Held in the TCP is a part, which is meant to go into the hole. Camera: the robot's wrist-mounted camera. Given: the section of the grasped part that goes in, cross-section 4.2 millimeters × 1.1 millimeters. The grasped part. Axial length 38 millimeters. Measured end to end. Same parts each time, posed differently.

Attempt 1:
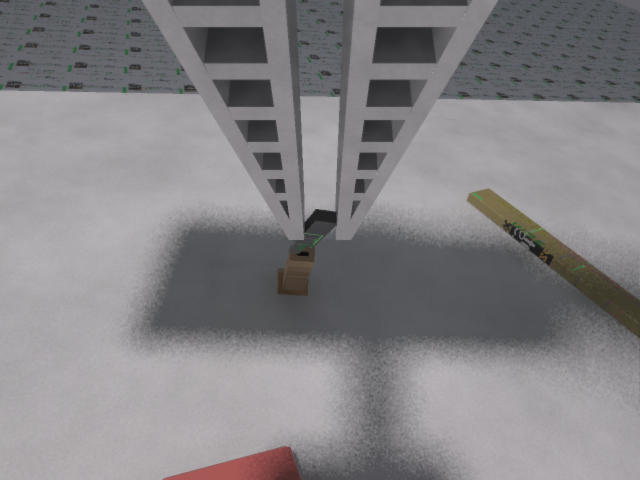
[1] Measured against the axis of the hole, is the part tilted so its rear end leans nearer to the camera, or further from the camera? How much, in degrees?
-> Nearer, 3 degrees

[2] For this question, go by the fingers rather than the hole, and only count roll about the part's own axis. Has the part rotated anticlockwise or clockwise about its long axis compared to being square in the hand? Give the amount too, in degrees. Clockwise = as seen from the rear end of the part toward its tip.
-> Clockwise, 1 degree

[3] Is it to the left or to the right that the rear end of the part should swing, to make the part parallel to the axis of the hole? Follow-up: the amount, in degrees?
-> Left, 10 degrees

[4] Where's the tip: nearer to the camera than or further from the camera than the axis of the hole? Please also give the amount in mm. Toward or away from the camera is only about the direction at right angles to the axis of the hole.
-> Nearer, 1.6 mm

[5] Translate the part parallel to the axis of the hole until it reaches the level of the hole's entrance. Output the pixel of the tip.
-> (291, 255)

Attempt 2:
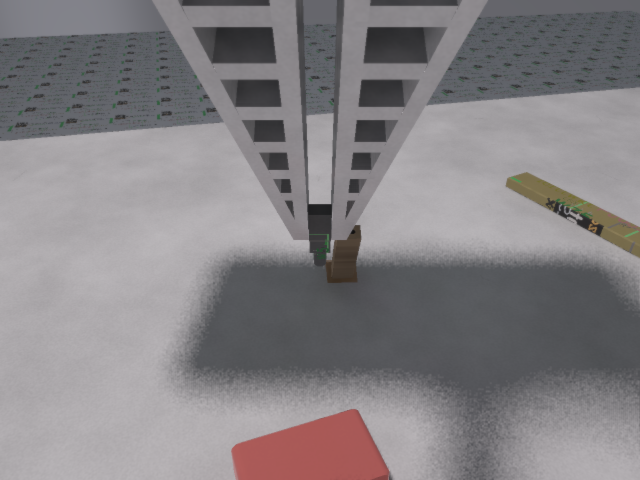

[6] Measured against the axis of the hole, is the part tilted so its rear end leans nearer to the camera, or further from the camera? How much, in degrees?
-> Nearer, 1 degree

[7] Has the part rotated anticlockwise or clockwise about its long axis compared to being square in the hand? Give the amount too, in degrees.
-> 0 degrees

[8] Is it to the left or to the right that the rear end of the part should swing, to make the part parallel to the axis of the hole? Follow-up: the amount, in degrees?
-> Right, 2 degrees

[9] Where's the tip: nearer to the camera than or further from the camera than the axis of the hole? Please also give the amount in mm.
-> Nearer, 14.9 mm

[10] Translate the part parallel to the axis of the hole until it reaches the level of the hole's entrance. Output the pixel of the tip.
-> (319, 266)

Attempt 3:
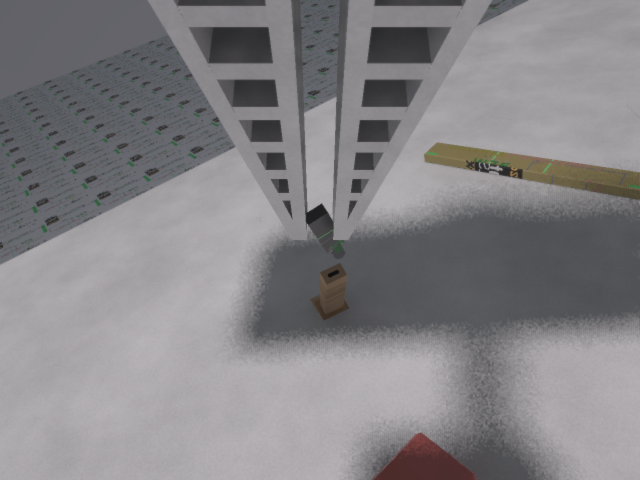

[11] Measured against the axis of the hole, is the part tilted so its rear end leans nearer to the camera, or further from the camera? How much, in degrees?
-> Nearer, 8 degrees

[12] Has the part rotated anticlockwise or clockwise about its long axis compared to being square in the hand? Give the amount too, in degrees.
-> Anticlockwise, 30 degrees

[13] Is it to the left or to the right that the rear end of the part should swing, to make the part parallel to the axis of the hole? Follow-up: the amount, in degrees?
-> Right, 13 degrees

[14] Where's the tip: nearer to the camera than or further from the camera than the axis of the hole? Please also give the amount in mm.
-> Nearer, 1.1 mm

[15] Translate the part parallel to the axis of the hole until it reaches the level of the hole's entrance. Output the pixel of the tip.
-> (339, 276)

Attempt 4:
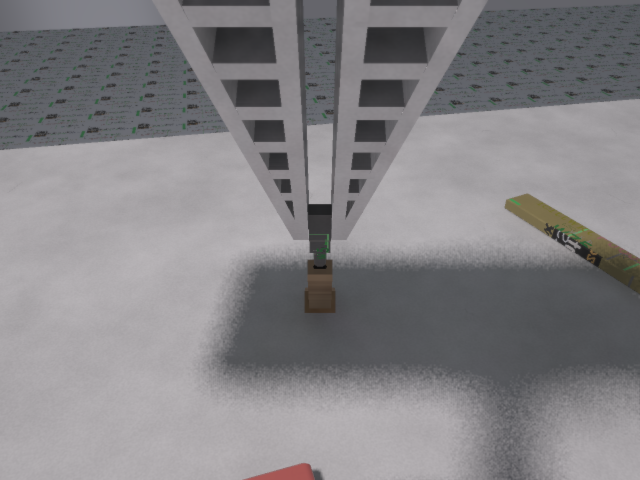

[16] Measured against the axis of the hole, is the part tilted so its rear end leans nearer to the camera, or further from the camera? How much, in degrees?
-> 0 degrees

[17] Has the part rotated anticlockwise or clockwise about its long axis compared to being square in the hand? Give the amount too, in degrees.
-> 0 degrees

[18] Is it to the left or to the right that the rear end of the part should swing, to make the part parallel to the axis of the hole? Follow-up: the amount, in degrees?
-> 0 degrees

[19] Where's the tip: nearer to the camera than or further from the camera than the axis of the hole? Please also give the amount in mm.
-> 0.0 mm

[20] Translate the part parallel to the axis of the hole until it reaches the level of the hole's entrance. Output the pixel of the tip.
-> (320, 266)
